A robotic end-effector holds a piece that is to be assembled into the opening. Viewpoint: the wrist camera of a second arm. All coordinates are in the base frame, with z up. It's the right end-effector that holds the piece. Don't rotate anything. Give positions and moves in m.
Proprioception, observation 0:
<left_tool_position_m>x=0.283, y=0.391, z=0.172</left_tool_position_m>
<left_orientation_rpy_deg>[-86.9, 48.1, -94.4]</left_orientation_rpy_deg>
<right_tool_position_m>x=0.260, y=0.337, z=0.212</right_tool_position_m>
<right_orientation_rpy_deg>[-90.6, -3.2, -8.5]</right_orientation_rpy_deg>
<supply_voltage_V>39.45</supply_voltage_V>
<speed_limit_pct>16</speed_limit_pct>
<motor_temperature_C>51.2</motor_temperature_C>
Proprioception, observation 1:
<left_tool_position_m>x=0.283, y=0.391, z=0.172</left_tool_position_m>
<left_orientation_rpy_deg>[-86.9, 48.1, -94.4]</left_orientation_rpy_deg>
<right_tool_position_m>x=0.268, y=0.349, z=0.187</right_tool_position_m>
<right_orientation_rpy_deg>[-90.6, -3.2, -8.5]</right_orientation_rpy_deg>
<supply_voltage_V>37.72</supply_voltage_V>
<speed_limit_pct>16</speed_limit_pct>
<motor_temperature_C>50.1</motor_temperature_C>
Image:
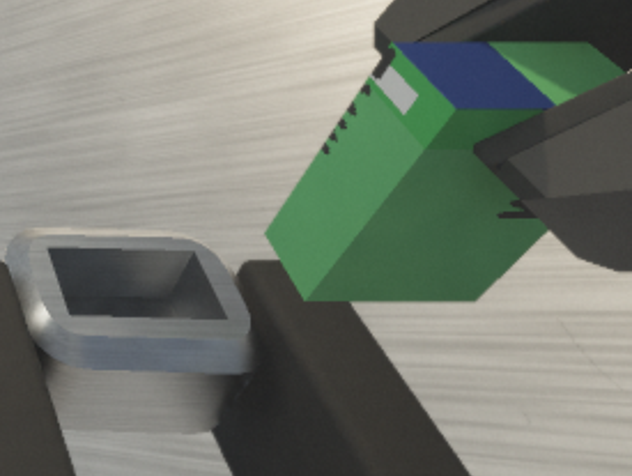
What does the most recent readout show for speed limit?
16%
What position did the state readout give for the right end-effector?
x=0.268, y=0.349, z=0.187
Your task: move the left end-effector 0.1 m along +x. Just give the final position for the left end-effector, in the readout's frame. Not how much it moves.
x=0.383, y=0.391, z=0.172
